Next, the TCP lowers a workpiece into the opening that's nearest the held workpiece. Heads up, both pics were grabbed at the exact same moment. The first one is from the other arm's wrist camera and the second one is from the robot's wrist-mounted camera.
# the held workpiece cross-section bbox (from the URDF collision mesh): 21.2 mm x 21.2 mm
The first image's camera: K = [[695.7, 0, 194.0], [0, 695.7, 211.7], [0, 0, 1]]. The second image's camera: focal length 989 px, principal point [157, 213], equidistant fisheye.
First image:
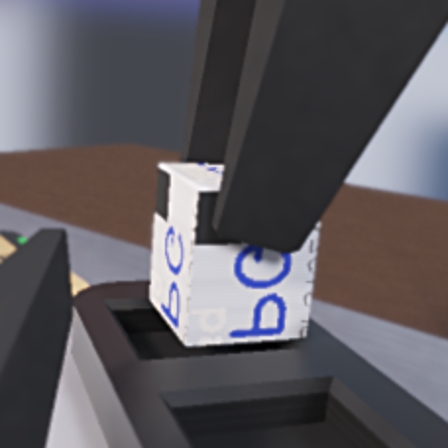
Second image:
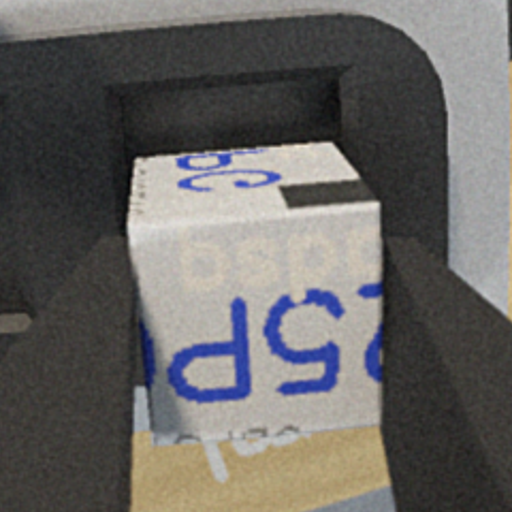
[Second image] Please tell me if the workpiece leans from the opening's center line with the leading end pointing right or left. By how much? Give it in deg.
Right, 1°

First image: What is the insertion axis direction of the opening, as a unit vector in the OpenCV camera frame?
[-0.07, 0.98, 0.21]

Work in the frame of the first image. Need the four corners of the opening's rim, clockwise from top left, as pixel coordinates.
[112, 301], [233, 296], [289, 345], [146, 355]

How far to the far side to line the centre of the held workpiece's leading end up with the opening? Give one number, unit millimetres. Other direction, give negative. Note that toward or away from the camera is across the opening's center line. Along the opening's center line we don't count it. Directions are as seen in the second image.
-5

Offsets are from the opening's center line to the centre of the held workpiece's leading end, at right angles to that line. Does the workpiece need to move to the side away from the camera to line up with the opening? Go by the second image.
No

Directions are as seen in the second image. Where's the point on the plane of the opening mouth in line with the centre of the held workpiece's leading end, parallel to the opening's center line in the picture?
[240, 242]

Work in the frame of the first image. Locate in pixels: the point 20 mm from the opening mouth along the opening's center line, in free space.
[203, 210]

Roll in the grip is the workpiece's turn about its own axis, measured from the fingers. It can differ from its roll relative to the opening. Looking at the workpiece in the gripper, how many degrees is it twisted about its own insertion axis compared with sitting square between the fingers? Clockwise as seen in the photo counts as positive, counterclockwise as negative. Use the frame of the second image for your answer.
-5°

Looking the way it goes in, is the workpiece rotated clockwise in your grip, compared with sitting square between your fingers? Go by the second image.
No

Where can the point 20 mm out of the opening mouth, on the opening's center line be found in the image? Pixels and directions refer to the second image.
[258, 252]

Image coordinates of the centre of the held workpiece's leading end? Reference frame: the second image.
[240, 242]

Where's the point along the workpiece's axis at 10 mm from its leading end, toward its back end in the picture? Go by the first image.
[228, 265]

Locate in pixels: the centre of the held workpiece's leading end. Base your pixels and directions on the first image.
[223, 319]

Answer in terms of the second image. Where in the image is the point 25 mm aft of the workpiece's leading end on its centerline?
[261, 328]

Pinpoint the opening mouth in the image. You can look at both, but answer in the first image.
[195, 322]

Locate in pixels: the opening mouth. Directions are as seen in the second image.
[239, 196]

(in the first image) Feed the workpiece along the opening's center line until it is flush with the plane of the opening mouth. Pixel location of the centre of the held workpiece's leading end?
[223, 321]

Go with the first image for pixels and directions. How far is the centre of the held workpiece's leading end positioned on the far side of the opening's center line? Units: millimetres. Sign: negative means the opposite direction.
2

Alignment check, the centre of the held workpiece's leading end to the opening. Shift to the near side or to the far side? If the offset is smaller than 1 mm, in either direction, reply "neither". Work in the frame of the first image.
Near side
